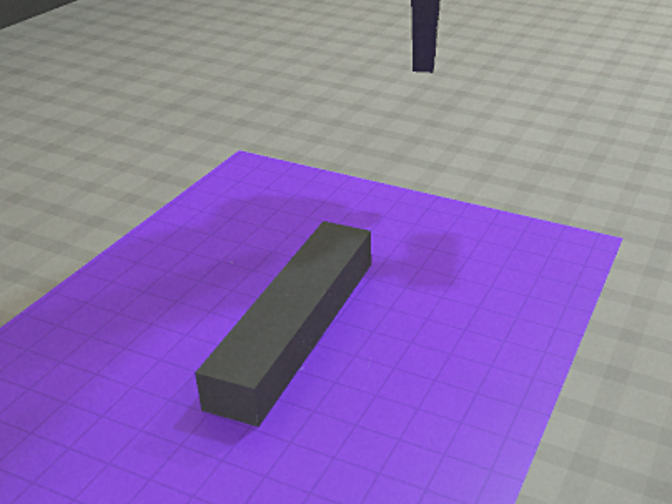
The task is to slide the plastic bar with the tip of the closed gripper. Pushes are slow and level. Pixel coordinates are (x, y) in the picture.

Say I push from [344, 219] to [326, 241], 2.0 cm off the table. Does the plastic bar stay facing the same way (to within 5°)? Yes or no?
Yes
